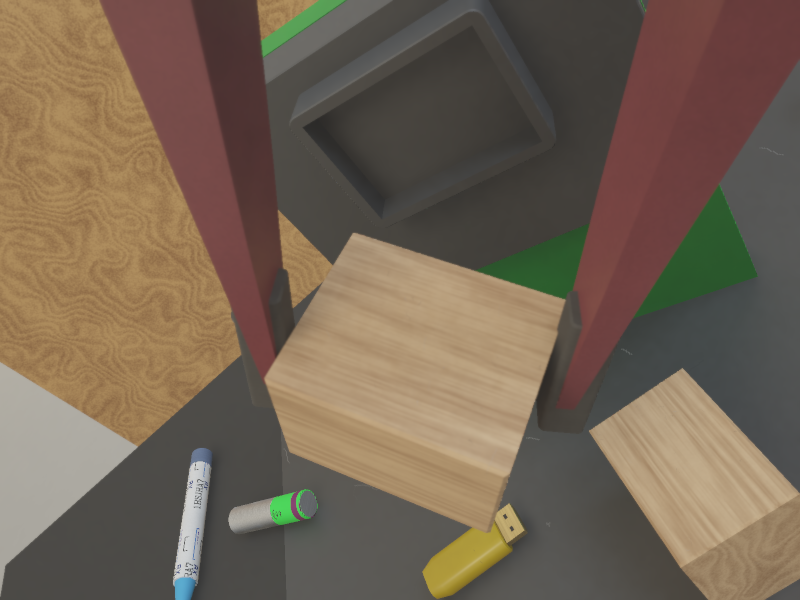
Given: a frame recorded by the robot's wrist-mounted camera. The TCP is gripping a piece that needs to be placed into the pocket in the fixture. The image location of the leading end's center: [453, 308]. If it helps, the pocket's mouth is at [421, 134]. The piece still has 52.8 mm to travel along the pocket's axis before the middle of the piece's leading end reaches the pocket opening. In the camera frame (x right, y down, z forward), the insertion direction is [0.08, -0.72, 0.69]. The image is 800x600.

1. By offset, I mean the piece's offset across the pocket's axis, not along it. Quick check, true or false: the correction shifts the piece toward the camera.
True
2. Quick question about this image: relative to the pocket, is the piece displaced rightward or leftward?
It's displaced rightward.
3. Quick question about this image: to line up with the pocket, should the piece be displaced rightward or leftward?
It should be displaced leftward.
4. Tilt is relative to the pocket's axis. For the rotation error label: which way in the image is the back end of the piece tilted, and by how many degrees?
Left, 18°
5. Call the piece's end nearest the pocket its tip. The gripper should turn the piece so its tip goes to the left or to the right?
So the tip goes to the left.
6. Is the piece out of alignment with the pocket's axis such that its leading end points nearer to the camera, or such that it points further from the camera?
nearer
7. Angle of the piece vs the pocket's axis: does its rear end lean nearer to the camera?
no
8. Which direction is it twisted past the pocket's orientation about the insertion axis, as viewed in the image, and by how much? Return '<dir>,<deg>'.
clockwise,36
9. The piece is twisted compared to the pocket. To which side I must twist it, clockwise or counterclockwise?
Counterclockwise
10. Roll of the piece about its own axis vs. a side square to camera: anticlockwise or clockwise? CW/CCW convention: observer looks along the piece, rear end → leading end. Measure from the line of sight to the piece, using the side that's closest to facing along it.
anticlockwise
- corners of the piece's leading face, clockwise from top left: [357, 233], [565, 299], [540, 375], [364, 314]
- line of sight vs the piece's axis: 56°
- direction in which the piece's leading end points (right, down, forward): [0.39, -0.75, 0.54]
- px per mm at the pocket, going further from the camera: 2.9
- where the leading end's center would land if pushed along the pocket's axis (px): [458, 184]
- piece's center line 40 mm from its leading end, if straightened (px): [448, 442]
